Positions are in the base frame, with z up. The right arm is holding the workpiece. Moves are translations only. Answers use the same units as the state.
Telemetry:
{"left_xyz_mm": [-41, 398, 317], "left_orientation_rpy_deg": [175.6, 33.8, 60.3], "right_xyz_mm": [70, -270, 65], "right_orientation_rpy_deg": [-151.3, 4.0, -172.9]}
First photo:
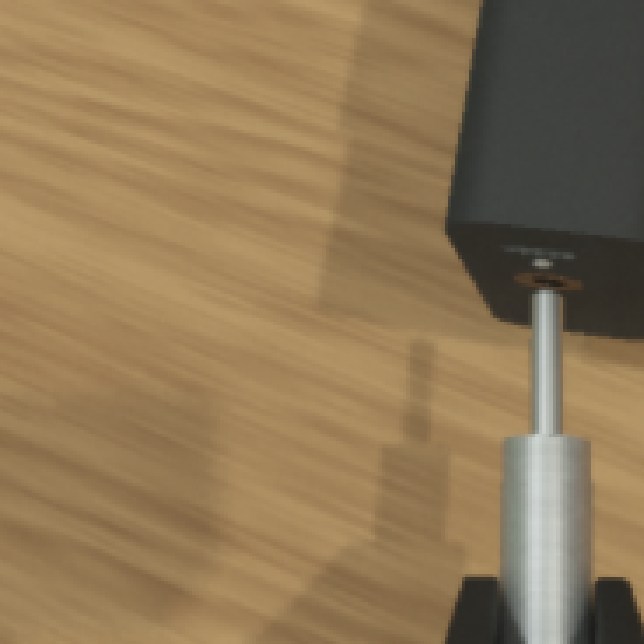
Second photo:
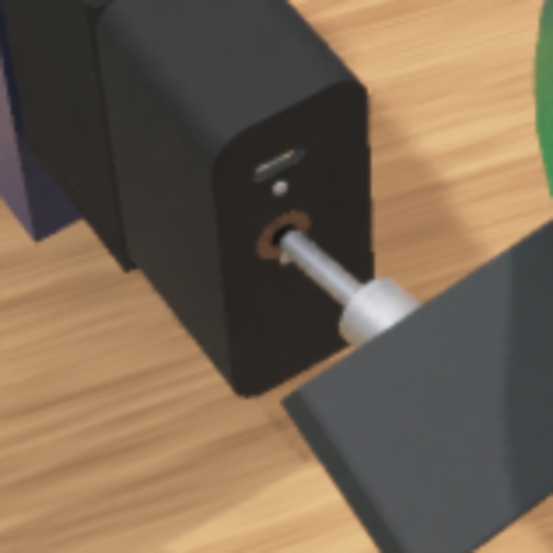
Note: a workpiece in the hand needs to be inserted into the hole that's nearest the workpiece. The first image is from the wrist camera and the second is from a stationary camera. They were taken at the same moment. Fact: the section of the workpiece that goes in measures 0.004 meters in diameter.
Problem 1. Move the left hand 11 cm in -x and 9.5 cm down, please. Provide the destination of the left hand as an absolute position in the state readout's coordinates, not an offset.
[-151, 398, 222]
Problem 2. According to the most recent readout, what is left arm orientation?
[175.6, 33.8, 60.3]
